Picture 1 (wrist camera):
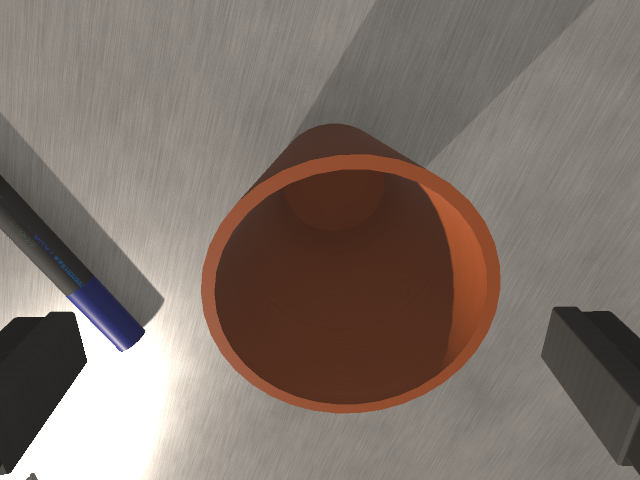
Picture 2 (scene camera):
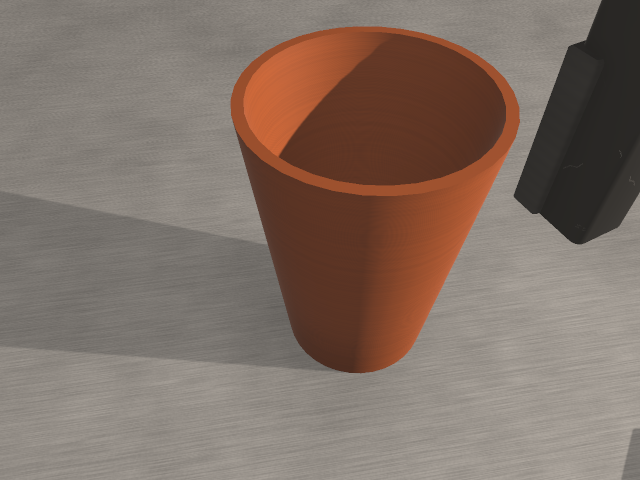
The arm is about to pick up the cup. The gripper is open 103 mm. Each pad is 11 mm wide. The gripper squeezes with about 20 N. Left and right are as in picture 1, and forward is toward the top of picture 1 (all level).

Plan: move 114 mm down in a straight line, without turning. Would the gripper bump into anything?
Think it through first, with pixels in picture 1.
Path of the gripper's tip: (315, 334) to (314, 182)
Height above the table: 126 mm to 12 mm
After 98 mm, the body of the gripper hits the cup at (493, 307).
Answer: Yes
